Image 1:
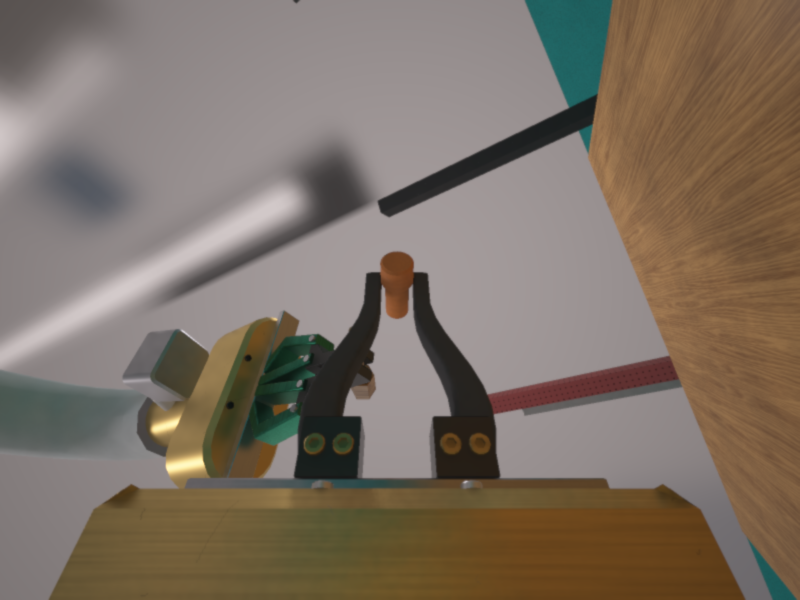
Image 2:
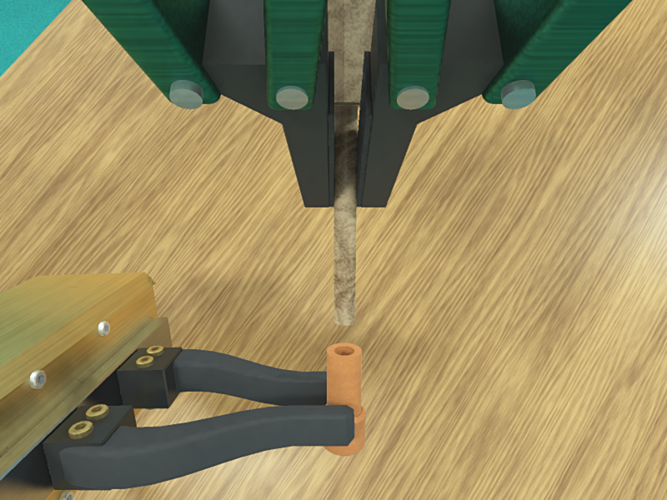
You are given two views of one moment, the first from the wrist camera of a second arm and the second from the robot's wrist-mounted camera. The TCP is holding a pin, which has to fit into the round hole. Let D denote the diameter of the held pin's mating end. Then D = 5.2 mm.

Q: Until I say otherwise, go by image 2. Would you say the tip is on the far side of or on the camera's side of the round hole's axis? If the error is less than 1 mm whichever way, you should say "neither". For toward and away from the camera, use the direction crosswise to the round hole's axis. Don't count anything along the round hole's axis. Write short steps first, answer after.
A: Image 2: tip at (344, 321), round hole at (344, 350)
Image 1: tip at (353, 330), round hole at (397, 309)
Let g be the gap along the axis, d the offset away from image 2's camera, and s the offset to the right in image 2
s ≈ 0.0 mm
In image 2 it looks 7.0 mm out along the axis: 0.89 g + 0.45 d = 7.0
In image 1 it looks -22.1 mm across the axis (right is positive): 1.0 d + 0.05 s = -22.1
Solving: g = 19.0 mm, d = -22.1 mm
Answer: Camera's side

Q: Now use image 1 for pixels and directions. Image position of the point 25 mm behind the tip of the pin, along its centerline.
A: (357, 354)

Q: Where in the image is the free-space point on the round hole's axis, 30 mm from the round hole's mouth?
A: (397, 343)

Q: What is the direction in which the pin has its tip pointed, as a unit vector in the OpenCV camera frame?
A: [0.00, -0.64, -0.77]

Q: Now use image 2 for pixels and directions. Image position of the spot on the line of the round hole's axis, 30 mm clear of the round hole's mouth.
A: (344, 253)

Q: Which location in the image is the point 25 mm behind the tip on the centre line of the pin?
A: (345, 220)

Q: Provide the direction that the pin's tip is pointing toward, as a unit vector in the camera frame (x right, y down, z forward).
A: [0.00, 0.97, 0.26]

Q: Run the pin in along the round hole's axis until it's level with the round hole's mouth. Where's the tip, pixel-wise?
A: (344, 391)

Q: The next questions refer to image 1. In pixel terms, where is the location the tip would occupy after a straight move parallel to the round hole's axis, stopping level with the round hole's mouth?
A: (349, 307)
